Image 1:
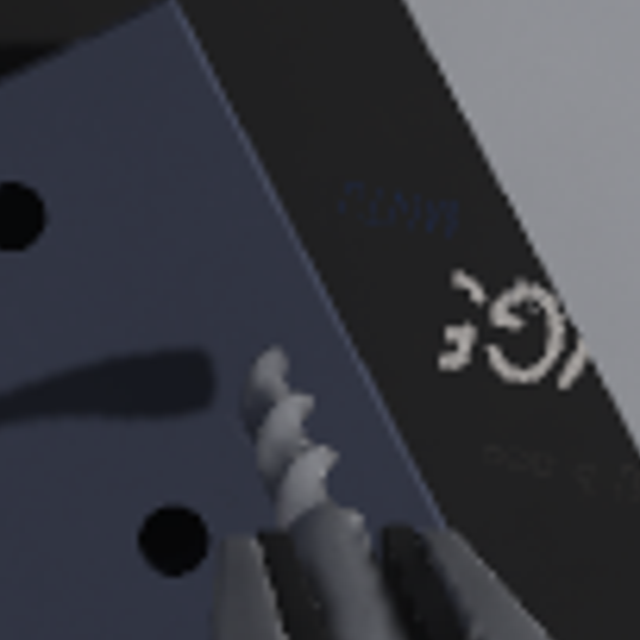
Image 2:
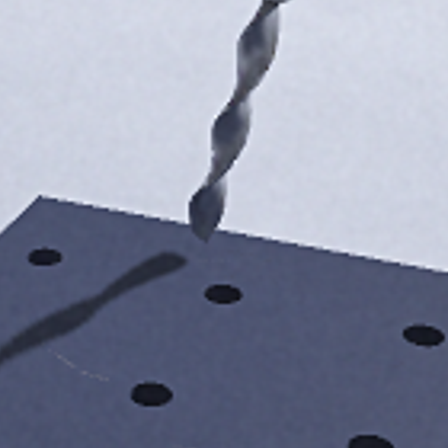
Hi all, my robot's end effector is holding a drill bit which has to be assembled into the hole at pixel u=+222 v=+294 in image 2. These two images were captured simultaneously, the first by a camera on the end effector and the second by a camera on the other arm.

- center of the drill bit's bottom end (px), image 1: [266, 378]
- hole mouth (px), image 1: [173, 540]
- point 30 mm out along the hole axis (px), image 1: [190, 587]
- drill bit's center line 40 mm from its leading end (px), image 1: [340, 587]
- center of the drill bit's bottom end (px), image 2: [199, 230]
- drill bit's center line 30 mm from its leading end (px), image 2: [264, 21]
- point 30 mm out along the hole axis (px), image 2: [242, 57]
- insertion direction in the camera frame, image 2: [0.04, 0.81, 0.59]
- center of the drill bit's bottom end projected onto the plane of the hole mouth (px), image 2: [198, 247]
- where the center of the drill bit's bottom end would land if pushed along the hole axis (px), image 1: [264, 377]
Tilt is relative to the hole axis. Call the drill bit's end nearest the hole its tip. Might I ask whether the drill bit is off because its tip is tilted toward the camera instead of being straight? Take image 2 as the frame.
No
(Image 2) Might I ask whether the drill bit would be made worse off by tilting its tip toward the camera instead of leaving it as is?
No
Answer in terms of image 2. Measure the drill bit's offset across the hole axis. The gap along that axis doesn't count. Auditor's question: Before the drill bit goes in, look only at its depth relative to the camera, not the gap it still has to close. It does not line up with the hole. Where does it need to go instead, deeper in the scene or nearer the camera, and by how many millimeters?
Nearer the camera, 12.0 mm
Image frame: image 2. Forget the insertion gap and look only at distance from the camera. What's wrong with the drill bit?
Too far from the camera.
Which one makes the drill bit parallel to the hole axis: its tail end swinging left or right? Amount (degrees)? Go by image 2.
left, 11°
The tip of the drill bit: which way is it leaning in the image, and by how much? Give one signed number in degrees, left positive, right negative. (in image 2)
11°
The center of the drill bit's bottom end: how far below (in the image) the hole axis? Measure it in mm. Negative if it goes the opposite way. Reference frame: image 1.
-10.9
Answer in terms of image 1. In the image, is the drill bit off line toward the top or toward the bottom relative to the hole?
Toward the top
